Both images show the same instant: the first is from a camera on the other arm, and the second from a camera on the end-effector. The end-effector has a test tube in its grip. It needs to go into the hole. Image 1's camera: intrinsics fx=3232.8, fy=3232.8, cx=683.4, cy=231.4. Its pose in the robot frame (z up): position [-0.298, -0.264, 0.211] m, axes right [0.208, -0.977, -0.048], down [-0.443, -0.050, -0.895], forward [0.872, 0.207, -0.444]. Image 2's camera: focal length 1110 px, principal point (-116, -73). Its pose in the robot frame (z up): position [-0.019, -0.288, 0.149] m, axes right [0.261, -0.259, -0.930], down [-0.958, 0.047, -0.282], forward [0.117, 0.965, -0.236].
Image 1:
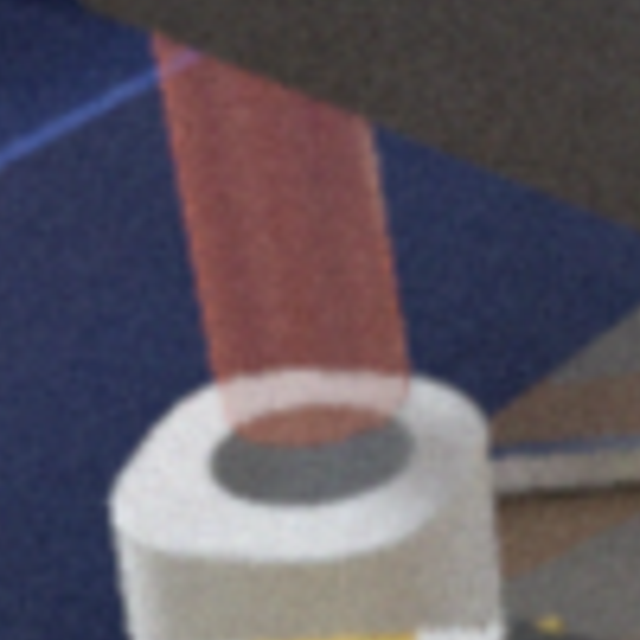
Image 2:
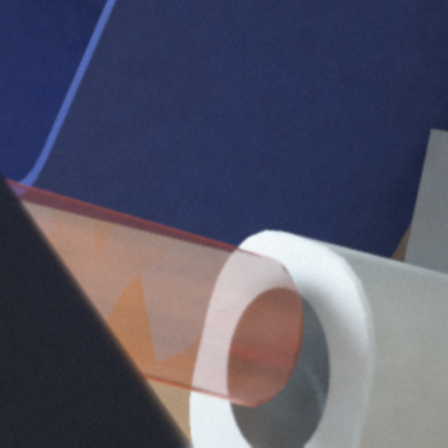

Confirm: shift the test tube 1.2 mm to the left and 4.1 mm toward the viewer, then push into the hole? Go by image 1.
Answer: No. Swing the test tube's back end 2.8° to the right and 3.0° toward the viewer, pivoting on its leading end. Then make that move, and guide it straight in.
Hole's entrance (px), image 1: (311, 454)
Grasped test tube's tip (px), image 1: (318, 409)
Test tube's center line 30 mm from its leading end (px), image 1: (270, 124)
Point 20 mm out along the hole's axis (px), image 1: (289, 270)
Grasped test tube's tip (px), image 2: (262, 331)
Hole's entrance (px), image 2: (275, 370)
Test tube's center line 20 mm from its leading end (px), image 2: (118, 291)
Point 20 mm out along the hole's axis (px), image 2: (134, 339)
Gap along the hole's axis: 2.6 mm
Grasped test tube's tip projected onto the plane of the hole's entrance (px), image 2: (280, 335)
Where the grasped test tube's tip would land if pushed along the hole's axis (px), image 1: (320, 432)
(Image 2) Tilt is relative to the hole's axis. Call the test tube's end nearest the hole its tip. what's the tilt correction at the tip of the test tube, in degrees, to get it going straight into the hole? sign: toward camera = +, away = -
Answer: -3.3°
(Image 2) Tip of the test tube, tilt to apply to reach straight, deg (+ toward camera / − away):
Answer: -3.3°
